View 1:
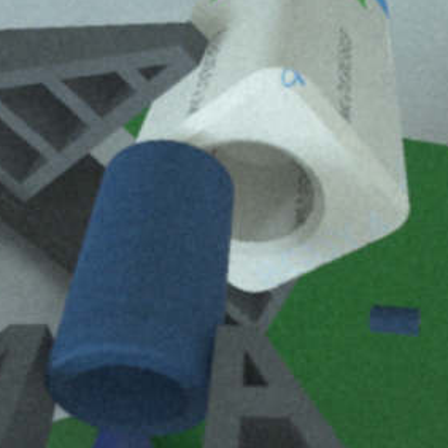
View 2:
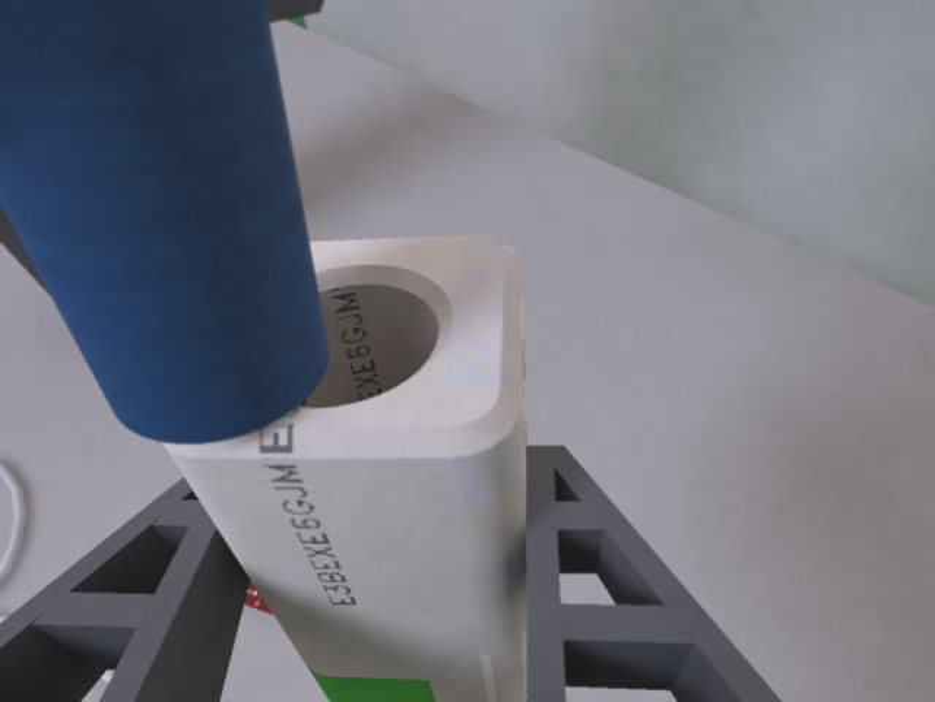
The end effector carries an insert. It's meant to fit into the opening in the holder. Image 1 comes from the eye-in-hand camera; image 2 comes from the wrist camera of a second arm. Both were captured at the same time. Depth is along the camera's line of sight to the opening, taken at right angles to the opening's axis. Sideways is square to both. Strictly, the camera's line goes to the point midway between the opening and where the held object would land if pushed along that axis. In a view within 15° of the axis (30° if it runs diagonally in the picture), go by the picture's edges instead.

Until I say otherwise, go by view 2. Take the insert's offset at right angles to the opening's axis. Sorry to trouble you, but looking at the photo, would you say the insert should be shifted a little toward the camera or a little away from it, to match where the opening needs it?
away
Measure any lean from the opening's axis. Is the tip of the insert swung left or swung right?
It's swung left.
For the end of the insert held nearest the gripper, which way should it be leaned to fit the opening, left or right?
left
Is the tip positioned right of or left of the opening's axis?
left
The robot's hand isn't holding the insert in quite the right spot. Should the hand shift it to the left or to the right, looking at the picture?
It should shift it to the right.
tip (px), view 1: (168, 191)
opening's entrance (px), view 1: (247, 202)
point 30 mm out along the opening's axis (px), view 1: (214, 389)
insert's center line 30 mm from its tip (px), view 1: (131, 390)
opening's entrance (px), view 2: (341, 326)
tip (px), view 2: (223, 364)
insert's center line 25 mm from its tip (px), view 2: (114, 46)
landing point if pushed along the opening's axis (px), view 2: (229, 377)
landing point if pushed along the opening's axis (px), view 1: (171, 184)
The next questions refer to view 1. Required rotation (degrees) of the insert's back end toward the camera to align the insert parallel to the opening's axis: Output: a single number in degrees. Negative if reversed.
3
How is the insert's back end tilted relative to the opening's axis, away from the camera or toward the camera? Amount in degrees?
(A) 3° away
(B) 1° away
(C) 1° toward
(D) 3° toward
A
